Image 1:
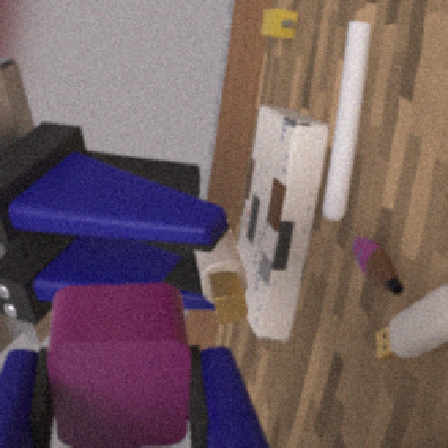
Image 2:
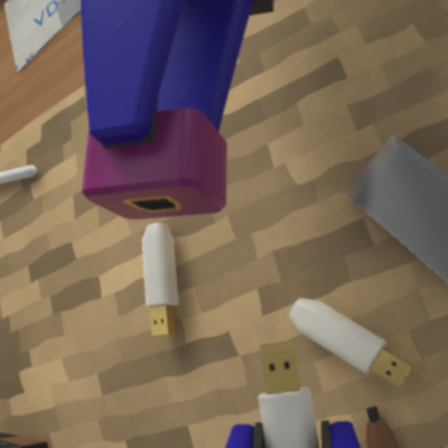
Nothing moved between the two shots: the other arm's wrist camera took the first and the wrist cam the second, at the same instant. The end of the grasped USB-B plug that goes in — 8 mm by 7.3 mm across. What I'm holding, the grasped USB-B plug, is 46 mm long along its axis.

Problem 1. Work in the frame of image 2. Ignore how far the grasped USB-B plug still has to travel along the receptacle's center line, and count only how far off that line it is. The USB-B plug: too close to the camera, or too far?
Too far
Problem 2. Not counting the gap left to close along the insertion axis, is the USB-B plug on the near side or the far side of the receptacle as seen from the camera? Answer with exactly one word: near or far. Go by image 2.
far
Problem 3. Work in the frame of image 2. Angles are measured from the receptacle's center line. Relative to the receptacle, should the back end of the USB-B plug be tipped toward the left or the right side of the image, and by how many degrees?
Toward the left side, 6.4 degrees
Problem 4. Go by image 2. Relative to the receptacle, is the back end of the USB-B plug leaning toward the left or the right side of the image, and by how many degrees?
Toward the right side, 6.4 degrees
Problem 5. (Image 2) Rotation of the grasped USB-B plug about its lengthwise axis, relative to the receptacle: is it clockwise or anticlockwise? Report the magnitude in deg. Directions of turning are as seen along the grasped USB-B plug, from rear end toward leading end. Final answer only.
Clockwise, 10.1°
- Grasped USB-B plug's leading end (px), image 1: (232,309)
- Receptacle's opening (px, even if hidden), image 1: (118,337)
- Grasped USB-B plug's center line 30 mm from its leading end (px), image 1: (215,250)
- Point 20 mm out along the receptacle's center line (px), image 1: (116,273)
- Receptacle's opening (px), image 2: (155,204)
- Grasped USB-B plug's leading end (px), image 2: (276,342)
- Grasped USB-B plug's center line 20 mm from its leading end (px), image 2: (289,423)
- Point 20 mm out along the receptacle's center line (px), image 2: (152,298)
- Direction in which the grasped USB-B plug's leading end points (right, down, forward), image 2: [-0.15, -0.94, 0.31]
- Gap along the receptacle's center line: 29 mm
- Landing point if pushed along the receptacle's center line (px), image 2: (273,225)
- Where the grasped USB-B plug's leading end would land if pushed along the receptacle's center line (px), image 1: (252,398)
